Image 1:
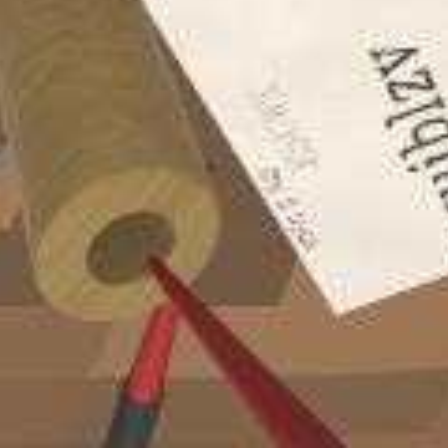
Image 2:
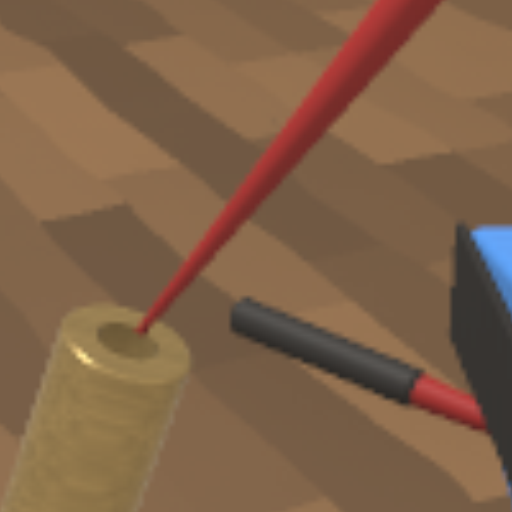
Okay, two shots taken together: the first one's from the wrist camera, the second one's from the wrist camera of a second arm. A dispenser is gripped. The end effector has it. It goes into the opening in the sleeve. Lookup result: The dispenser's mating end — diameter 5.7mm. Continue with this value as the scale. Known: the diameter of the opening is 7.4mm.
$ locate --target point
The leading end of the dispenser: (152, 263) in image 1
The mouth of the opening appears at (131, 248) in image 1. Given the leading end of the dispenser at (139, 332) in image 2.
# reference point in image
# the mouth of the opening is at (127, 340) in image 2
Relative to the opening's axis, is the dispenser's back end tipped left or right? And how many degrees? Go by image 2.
right, 18°

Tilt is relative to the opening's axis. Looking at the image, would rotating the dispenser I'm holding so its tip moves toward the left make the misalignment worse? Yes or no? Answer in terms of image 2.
Yes

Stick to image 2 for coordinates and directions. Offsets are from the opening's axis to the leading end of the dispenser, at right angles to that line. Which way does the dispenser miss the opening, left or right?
right

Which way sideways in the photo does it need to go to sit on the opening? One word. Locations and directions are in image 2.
left

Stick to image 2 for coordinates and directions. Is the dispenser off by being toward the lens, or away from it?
Toward the lens, 1 mm.

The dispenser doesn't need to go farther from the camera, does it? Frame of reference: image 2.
Yes, it does.
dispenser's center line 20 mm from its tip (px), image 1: (271, 403)
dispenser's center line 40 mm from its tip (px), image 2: (360, 60)
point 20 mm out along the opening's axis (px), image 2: (181, 188)
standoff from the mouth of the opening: 0.002 m
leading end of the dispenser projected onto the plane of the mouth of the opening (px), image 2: (134, 347)
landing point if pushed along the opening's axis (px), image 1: (146, 245)
